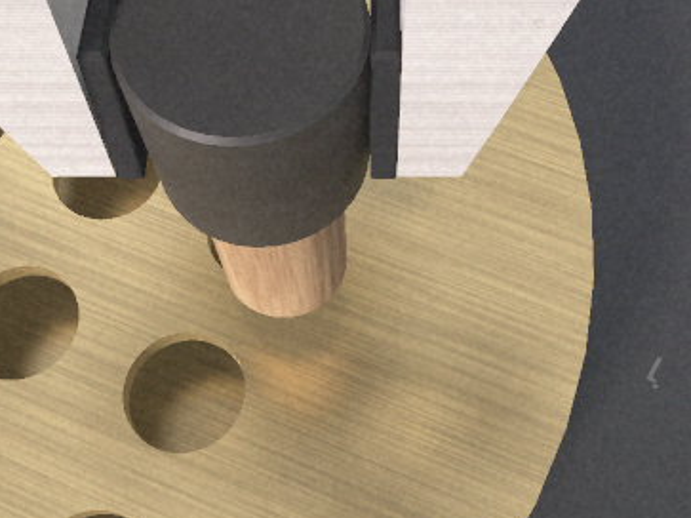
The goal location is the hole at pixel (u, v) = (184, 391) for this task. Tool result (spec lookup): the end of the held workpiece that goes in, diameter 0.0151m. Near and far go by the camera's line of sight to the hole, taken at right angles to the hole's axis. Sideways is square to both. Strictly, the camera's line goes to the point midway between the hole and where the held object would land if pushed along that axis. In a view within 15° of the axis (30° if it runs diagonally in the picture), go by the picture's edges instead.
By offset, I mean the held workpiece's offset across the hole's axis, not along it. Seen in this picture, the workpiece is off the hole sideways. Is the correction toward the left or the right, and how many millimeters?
Toward the left, 17.4 mm
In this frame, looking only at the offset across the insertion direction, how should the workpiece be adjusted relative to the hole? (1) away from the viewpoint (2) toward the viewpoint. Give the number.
2
